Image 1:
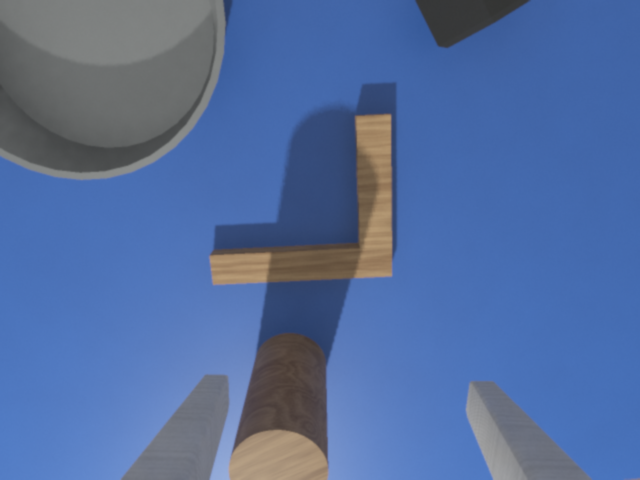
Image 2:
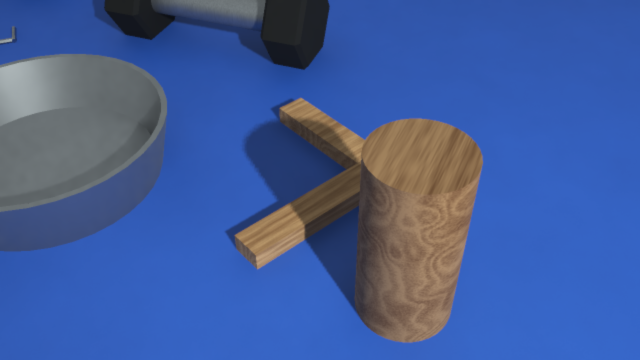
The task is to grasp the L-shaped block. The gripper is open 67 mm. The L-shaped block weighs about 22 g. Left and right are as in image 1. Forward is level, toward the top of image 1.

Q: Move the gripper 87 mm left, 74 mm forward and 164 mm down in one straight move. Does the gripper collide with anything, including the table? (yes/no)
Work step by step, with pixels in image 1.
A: Path of the gripper's tip: [348, 393] to [180, 106]
Height above the table: 158 mm to -6 mm
After 189 mm, a finger hits the pan at [122, 121].
Answer: yes

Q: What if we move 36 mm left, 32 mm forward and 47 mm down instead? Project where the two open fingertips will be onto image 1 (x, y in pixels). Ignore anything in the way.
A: [147, 235] and [336, 240]
